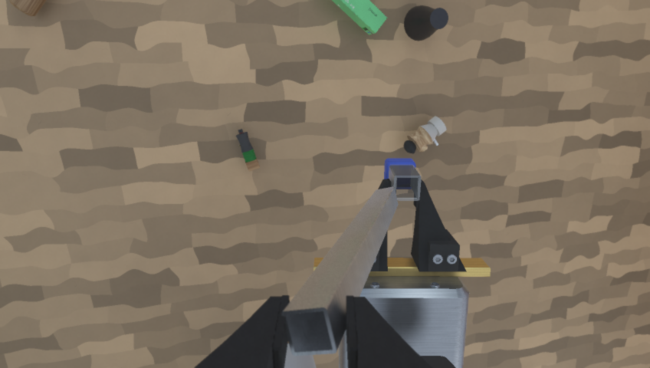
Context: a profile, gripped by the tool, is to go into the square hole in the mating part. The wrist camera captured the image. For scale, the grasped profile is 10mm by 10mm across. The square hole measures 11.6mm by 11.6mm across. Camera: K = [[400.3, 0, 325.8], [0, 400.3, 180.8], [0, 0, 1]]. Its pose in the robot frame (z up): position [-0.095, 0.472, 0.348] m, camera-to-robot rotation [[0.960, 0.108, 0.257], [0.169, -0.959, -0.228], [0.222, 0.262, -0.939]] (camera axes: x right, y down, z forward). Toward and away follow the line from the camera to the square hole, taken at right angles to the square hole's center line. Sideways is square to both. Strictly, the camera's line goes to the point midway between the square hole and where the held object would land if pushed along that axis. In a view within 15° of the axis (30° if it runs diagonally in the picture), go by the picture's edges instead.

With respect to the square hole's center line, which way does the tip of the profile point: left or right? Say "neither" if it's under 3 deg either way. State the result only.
right
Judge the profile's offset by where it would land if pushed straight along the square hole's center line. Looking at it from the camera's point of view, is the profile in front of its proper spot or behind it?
front
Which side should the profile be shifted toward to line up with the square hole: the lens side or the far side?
the far side
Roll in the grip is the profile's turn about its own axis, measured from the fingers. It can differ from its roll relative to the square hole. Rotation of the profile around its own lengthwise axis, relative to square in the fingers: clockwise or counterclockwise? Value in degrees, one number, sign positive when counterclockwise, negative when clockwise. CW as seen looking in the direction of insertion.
14
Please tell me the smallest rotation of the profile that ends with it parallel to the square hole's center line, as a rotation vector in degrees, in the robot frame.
[5, 16, 3]
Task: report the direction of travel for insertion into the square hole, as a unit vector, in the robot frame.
[0.22, 0.10, -0.97]
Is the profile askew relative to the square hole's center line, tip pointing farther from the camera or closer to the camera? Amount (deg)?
farther, 14 deg
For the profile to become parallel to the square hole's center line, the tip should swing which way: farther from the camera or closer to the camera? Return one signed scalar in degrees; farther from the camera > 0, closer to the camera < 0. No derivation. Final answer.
-14
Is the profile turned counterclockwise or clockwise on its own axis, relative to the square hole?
counterclockwise
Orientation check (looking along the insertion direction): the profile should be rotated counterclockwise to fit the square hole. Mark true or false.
False
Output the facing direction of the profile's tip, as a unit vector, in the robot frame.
[0.48, -0.01, -0.88]
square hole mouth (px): [407, 188]
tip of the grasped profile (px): [386, 197]
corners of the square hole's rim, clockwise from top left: [397, 178], [418, 178], [416, 197], [396, 197]
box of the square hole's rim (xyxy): [396, 178, 418, 197]
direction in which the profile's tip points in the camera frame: [0.26, -0.17, 0.95]
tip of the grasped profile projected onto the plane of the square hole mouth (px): [382, 186]
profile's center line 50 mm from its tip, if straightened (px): [403, 243]
